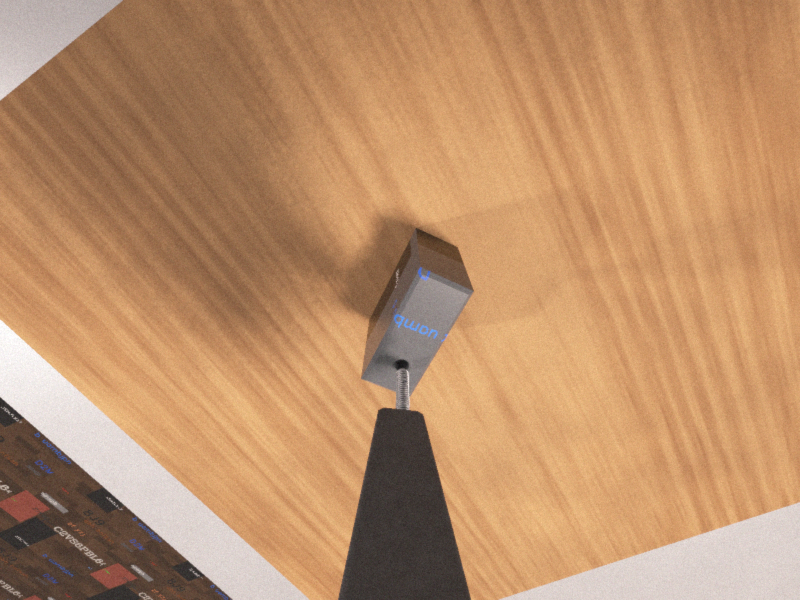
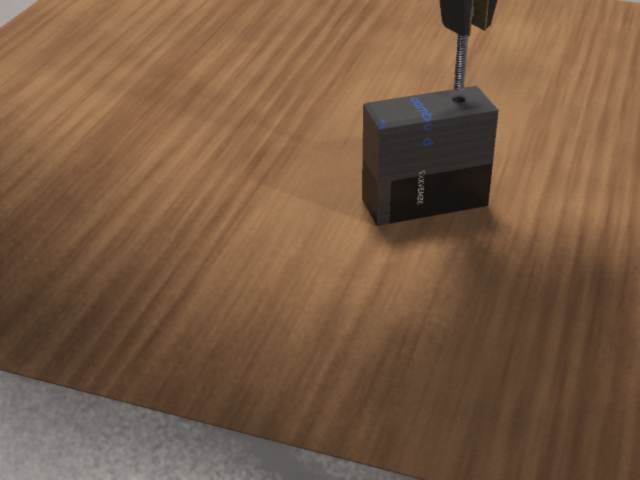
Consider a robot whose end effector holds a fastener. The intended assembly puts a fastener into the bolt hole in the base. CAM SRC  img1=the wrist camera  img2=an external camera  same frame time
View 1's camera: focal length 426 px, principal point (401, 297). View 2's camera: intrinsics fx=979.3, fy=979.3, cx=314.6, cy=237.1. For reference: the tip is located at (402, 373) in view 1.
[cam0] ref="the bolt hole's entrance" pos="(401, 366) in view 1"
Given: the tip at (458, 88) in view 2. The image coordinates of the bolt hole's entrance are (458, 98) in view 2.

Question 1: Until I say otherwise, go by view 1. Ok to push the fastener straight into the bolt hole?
Yes. It's lined up and straight, so push it straight in.
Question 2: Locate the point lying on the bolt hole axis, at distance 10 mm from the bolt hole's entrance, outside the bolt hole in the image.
(401, 385)
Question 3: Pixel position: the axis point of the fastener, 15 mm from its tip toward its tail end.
(402, 404)
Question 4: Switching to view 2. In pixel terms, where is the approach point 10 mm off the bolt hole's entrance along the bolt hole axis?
(460, 73)
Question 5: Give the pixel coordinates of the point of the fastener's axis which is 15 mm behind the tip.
(461, 50)
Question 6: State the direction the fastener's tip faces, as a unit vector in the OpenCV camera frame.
[0.02, 0.80, 0.60]
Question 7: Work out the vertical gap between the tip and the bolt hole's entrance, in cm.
0.40 cm
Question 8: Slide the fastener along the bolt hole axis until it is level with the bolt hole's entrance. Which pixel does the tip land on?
(457, 98)
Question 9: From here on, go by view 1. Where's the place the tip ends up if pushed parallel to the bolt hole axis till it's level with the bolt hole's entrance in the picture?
(402, 366)
